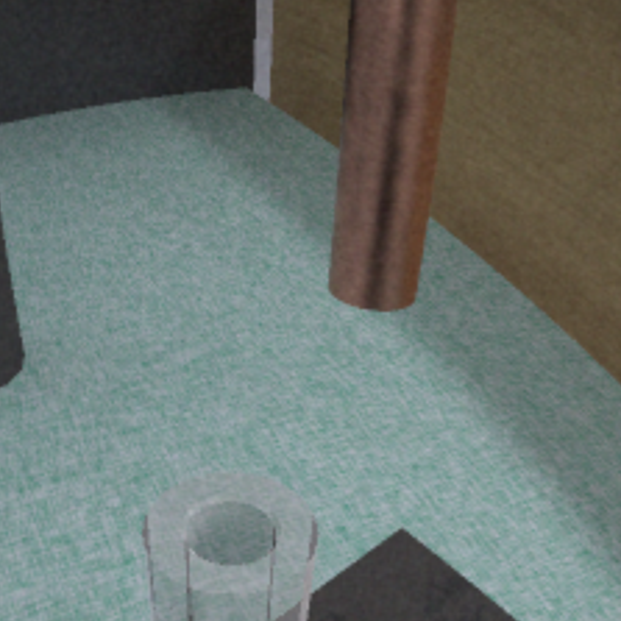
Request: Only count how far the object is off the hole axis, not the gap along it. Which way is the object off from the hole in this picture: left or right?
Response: right
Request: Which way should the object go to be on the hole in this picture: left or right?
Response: left
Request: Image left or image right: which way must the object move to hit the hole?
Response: Image left
